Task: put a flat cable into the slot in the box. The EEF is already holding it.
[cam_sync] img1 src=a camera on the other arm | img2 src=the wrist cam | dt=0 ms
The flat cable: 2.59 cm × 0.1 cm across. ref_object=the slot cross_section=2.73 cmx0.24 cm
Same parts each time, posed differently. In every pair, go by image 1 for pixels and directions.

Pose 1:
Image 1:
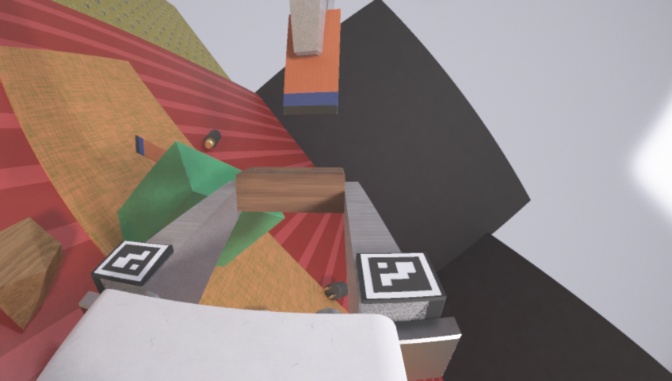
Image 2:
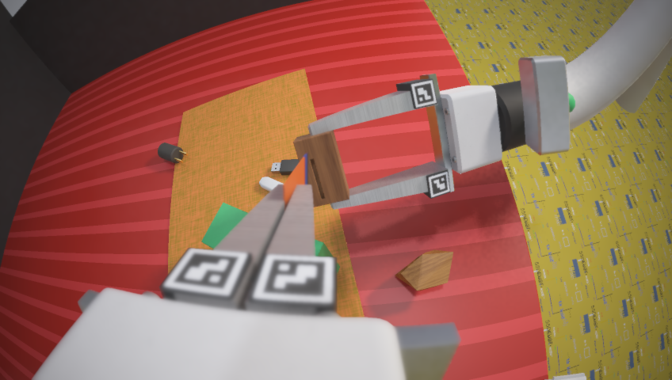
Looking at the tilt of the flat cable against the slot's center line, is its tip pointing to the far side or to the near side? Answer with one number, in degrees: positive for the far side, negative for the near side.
-3

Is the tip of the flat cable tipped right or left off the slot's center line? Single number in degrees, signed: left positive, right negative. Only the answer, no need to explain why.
1

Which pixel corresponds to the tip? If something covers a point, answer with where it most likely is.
(309,114)

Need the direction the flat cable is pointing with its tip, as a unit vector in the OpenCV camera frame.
[-0.03, 0.99, 0.15]

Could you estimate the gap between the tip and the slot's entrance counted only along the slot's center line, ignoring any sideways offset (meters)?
0.025

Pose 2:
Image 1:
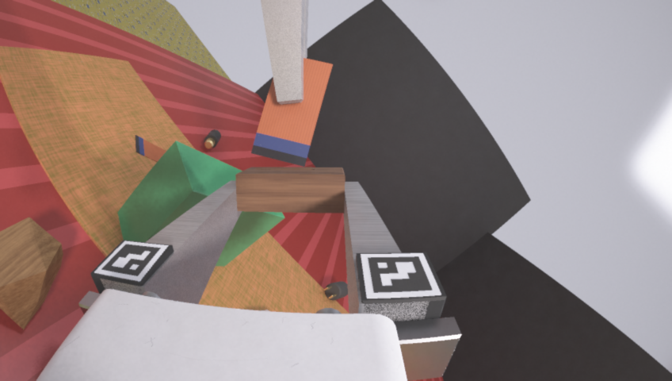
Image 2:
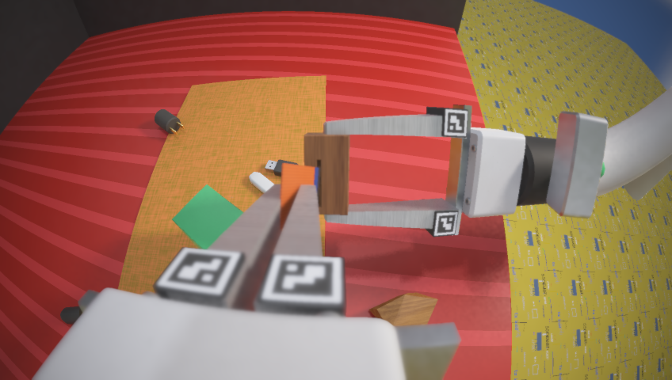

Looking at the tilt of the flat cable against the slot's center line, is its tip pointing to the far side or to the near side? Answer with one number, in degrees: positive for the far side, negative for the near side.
-7

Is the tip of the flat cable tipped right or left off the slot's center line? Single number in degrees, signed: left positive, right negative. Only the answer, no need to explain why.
15

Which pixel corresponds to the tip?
(277,159)

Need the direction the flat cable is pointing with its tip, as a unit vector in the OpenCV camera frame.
[-0.25, 0.97, 0.02]

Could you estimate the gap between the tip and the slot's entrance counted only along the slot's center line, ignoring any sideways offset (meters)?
0.004
